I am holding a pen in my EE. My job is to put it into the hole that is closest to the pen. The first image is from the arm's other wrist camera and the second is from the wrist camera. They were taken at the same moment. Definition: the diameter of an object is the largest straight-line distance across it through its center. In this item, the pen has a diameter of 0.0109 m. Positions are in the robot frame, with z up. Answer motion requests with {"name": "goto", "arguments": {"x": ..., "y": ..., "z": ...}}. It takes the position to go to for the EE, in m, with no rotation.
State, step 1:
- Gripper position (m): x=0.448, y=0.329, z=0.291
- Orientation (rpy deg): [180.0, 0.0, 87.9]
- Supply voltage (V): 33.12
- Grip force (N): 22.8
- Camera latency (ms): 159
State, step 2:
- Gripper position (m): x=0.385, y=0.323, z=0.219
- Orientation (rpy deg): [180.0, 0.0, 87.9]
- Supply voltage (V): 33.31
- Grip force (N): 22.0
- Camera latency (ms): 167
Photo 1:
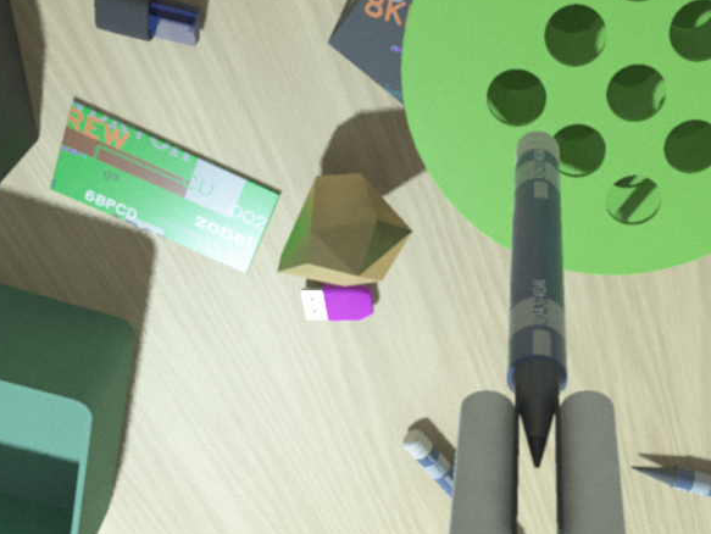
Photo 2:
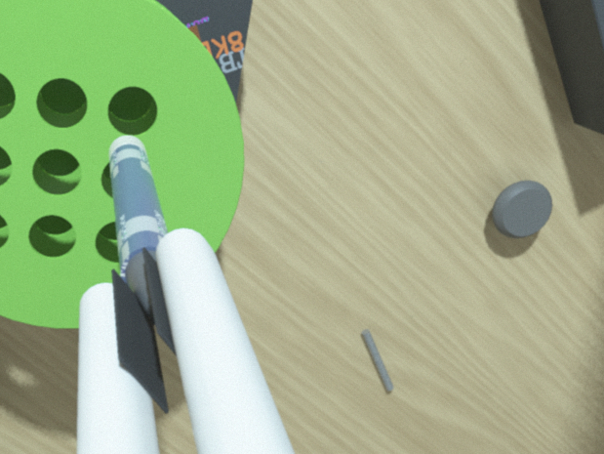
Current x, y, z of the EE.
x=0.385, y=0.323, z=0.219
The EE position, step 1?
x=0.448, y=0.329, z=0.291
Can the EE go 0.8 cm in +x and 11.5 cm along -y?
{"name": "goto", "arguments": {"x": 0.393, "y": 0.208, "z": 0.219}}
